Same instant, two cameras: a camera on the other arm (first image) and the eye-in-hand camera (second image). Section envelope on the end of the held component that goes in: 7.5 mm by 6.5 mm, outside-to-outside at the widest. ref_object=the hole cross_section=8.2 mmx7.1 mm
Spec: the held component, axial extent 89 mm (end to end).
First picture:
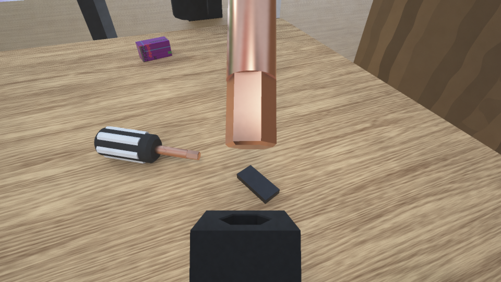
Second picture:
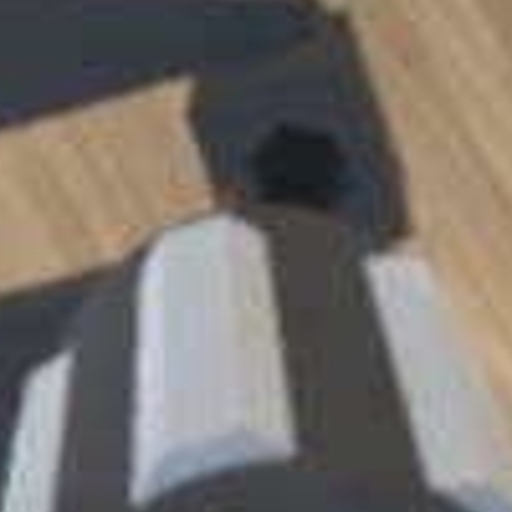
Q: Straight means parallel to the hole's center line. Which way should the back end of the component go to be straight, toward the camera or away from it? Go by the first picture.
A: Toward the camera, by 3.1°.
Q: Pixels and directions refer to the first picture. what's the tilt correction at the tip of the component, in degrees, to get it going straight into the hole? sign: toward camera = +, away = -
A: -3.1°
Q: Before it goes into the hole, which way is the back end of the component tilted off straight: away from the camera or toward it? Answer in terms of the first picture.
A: The back end is tilted 3.1° away from the camera.
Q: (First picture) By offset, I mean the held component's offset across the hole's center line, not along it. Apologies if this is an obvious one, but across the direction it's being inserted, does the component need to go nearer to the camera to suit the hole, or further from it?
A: further
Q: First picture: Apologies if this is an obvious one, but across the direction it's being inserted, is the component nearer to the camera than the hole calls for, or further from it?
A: nearer
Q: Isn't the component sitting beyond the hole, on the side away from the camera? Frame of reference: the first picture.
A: No
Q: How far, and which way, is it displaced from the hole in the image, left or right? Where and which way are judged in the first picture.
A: 0.8 mm right
